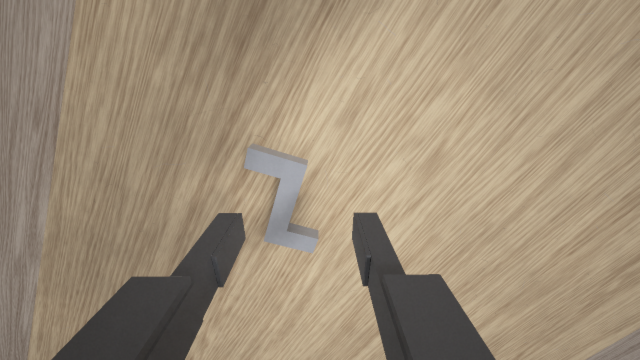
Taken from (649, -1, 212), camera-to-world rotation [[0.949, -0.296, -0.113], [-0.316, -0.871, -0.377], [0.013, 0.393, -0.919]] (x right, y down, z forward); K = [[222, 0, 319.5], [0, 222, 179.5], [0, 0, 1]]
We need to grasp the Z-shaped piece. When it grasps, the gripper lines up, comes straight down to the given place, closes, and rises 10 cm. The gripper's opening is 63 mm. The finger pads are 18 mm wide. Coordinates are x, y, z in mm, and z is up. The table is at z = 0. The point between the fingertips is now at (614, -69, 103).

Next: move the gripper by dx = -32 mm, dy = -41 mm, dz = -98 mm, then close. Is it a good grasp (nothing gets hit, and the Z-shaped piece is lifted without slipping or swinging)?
Yes

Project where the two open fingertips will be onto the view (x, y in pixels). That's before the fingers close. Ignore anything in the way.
(261, 210) and (320, 210)

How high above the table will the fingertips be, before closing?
5 mm
